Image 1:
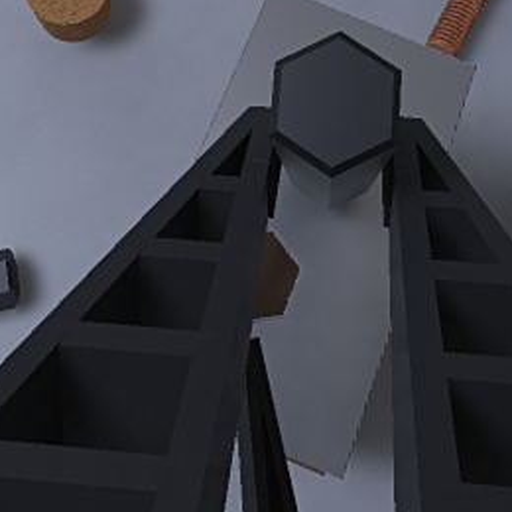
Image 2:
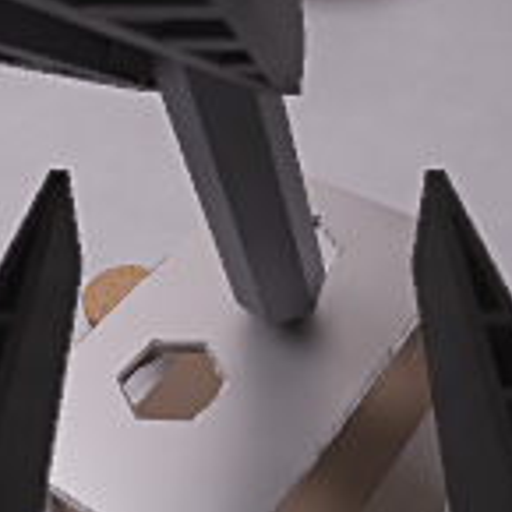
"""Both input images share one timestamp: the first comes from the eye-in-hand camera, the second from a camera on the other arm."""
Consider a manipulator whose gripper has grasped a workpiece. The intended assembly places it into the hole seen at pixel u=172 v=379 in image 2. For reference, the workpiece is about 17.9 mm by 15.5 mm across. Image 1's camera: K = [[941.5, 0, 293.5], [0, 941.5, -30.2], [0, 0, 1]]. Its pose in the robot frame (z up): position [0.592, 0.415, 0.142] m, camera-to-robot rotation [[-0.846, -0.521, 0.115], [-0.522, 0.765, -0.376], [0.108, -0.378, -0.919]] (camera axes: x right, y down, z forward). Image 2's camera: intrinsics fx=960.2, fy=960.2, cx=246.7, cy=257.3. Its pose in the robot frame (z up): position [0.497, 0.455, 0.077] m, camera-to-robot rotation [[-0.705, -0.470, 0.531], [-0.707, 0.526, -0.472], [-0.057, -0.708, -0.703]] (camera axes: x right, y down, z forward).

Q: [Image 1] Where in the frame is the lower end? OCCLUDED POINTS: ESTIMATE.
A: (331, 167)
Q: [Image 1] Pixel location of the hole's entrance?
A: (254, 275)
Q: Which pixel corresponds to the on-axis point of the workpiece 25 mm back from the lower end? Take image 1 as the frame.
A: (332, 156)
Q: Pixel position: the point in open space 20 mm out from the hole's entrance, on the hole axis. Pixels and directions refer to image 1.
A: (262, 266)
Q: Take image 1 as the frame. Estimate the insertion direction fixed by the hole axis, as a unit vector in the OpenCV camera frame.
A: [-0.11, 0.38, 0.92]
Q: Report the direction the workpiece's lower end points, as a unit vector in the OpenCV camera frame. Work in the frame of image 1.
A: [0.03, 0.29, 0.96]
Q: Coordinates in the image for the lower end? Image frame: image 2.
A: (282, 292)
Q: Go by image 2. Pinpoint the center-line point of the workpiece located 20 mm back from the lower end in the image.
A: (260, 221)
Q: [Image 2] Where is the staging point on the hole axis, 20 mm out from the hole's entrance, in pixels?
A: (159, 304)
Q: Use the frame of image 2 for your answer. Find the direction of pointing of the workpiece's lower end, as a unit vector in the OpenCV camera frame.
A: [0.21, 0.65, 0.73]
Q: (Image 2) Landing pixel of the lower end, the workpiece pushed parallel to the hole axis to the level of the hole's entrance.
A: (282, 303)
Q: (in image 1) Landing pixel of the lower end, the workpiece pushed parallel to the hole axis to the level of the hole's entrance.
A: (329, 170)
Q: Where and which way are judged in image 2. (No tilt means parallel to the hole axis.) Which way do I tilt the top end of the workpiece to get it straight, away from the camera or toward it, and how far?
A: Away from the camera, 3 degrees
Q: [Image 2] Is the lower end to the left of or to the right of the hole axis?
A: Right
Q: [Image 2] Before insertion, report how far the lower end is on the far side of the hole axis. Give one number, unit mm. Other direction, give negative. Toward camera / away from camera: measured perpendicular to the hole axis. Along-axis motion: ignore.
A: 15
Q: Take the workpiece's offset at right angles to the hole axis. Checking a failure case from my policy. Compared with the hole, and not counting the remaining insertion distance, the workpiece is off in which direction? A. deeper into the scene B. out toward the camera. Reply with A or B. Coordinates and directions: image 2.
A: A
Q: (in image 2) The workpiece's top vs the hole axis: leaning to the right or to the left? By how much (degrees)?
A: 9° left
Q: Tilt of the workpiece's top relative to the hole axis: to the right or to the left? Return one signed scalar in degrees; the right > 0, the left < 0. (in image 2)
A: -9
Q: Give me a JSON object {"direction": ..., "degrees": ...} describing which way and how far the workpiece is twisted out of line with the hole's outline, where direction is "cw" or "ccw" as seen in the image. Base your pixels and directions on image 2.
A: {"direction": "ccw", "degrees": 17}
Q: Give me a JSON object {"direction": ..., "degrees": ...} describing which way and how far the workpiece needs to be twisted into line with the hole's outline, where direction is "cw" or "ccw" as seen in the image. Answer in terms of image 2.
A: {"direction": "cw", "degrees": 17}
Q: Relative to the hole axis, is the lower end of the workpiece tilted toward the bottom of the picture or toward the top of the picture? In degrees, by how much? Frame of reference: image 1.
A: 6° up
